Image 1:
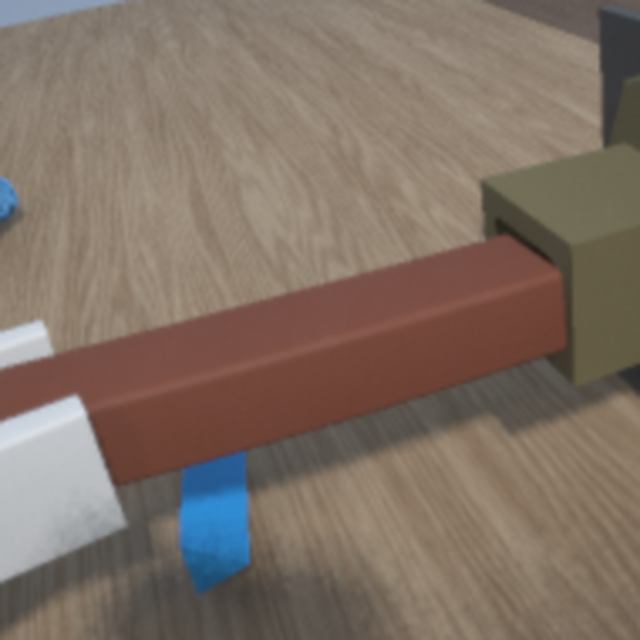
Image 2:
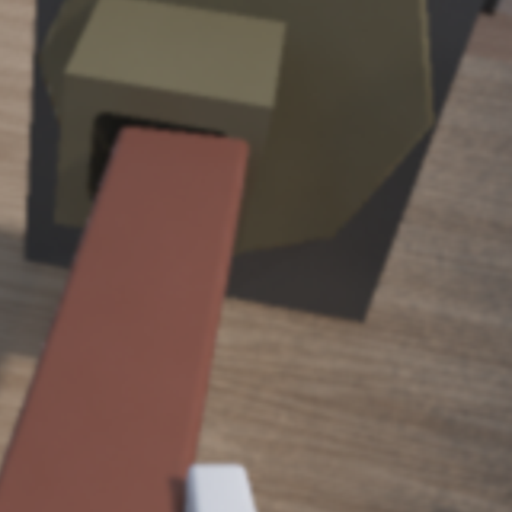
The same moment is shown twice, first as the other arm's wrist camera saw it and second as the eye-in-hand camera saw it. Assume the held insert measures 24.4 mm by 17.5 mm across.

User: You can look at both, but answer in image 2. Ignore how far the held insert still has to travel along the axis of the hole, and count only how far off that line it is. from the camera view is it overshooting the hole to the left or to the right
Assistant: to the right
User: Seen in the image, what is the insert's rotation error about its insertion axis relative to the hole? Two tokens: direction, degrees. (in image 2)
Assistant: anticlockwise 3.7
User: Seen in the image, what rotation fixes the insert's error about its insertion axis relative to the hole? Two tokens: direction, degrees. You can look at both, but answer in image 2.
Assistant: clockwise 3.7
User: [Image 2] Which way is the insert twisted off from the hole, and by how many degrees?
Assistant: Counterclockwise, 3.7°
